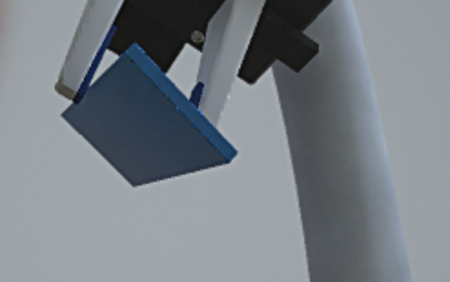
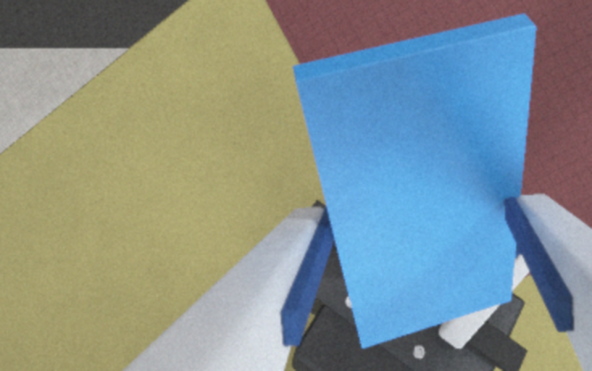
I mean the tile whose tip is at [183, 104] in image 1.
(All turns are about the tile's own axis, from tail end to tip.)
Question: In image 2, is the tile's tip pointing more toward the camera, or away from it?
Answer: away
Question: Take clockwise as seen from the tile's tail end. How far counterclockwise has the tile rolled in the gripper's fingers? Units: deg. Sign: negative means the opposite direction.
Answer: +15
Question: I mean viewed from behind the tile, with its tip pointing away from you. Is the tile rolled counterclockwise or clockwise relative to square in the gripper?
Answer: counterclockwise
